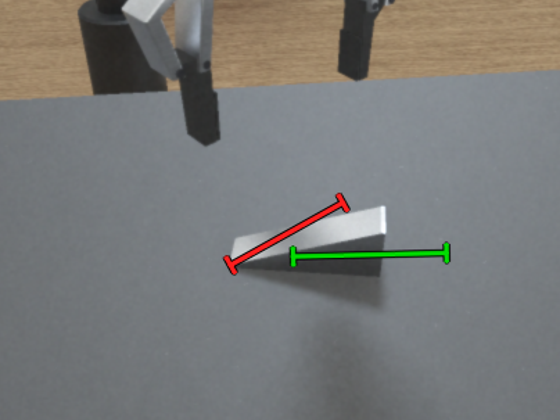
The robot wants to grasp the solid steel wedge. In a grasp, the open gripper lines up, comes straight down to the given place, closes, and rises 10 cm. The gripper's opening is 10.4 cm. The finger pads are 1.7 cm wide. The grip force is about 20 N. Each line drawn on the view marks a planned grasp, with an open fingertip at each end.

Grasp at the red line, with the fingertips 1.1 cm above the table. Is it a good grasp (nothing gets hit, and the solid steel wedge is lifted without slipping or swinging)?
No.
